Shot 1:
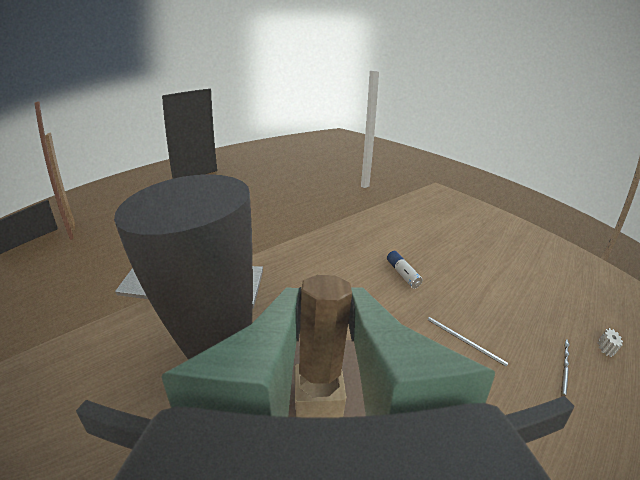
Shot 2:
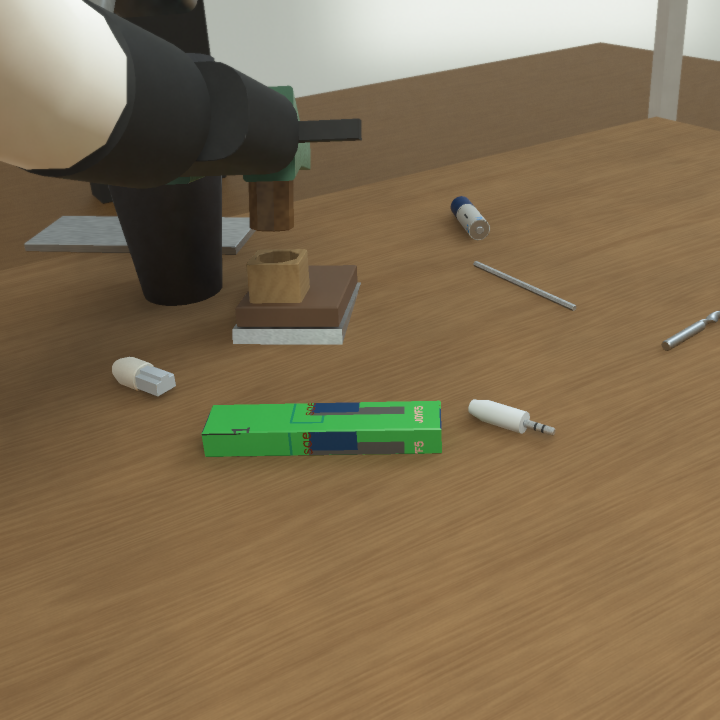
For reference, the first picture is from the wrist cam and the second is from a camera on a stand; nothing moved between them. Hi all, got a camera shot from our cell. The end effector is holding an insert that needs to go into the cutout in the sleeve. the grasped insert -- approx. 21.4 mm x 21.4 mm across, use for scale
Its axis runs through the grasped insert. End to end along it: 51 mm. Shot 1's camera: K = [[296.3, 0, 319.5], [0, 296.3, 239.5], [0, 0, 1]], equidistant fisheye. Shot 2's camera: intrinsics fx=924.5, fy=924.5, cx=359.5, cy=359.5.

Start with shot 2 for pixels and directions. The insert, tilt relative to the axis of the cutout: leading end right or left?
left
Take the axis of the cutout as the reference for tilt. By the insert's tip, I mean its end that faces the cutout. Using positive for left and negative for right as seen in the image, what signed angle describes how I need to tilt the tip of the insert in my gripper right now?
-4°
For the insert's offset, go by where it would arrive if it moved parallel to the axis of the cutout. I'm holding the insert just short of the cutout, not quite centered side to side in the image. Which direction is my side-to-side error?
Leftward.
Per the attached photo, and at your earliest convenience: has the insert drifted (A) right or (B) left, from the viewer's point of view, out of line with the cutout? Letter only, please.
B
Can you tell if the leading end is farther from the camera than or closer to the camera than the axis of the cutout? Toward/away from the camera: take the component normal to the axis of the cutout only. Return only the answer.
closer
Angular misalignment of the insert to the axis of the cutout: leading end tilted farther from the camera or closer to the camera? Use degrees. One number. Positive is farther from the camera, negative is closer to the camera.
-5
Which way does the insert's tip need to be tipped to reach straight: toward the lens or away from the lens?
Away from the lens, by 5°.
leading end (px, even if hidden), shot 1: [319, 369]
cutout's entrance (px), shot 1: [319, 381]
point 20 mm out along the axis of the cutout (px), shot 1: [320, 359]
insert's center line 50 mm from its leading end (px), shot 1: [326, 287]
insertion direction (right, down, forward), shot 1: [-0.02, 0.90, 0.44]
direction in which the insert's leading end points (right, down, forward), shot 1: [-0.06, 0.94, 0.34]
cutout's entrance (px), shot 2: [277, 256]
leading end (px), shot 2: [271, 228]
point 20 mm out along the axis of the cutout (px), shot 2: [273, 219]
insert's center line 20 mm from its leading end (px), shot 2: [271, 189]
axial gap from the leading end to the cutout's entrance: 0.017 m
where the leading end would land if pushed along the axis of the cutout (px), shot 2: [274, 258]
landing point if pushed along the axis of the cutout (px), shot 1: [319, 387]
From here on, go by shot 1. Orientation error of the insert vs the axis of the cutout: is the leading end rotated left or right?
left
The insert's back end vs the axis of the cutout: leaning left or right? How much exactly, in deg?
right, 2°
